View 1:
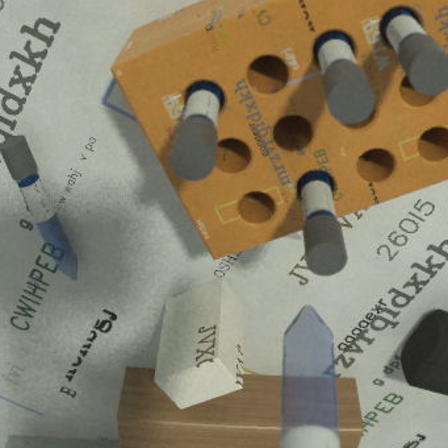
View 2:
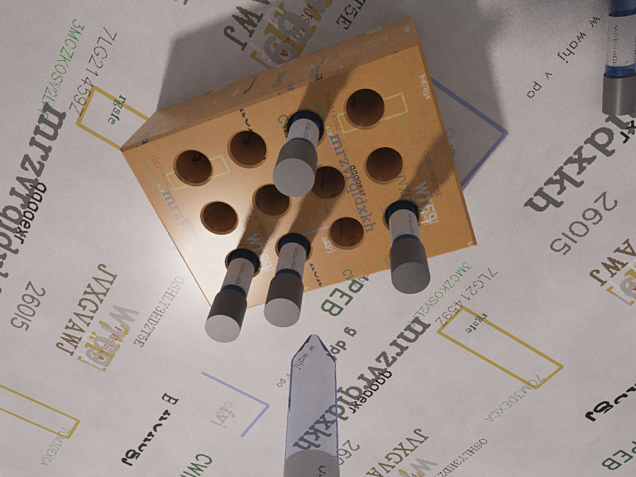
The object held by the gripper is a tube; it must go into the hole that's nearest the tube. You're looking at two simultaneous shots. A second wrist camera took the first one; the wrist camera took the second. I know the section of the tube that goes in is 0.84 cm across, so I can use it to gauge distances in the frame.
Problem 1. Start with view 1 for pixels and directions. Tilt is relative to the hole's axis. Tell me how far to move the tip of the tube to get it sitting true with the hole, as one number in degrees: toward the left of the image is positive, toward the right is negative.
3°
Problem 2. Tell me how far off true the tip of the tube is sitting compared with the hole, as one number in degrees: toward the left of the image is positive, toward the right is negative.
-3°
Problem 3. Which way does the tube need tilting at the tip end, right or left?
Left
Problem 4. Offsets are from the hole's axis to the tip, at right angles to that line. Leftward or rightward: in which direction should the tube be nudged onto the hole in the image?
Rightward
